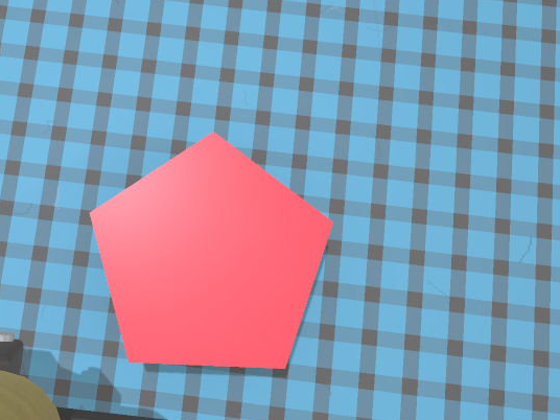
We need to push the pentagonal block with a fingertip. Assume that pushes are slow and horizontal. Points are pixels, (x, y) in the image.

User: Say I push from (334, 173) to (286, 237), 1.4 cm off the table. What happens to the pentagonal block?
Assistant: It slides, and turns clockwise by about 15° (seen from above).

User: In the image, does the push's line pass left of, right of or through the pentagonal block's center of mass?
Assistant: Right of it
